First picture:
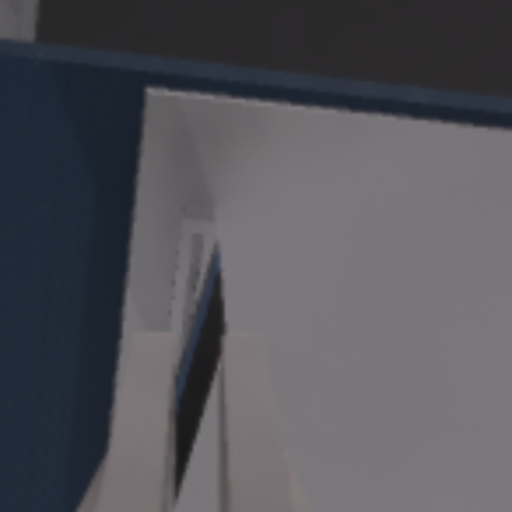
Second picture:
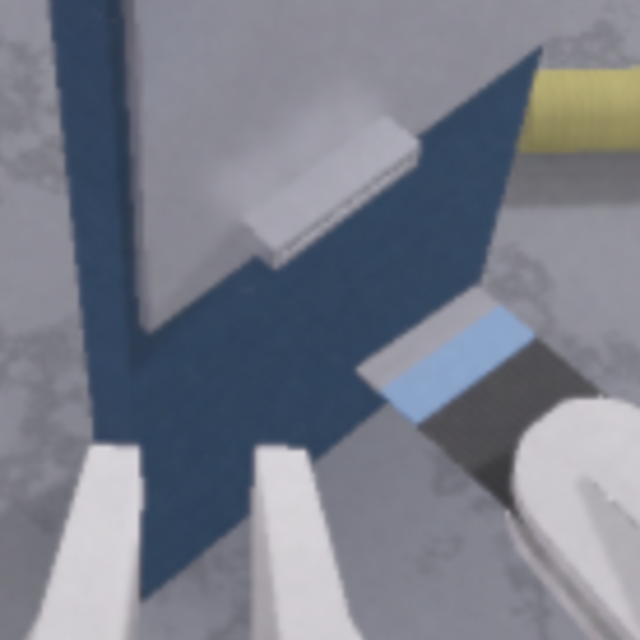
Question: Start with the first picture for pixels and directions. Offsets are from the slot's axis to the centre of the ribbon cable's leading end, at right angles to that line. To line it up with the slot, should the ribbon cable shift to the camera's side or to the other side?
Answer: the other side

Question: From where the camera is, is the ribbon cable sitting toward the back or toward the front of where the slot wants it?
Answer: front

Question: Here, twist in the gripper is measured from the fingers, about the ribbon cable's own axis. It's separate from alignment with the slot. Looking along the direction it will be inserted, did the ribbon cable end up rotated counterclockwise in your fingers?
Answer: No

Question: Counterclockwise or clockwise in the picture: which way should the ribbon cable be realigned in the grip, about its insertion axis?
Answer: counterclockwise

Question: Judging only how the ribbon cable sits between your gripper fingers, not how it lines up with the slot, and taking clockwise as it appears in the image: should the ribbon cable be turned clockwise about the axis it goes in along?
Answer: No

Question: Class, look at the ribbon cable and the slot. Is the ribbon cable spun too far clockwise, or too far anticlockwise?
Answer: clockwise

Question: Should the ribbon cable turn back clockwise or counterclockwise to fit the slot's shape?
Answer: counterclockwise
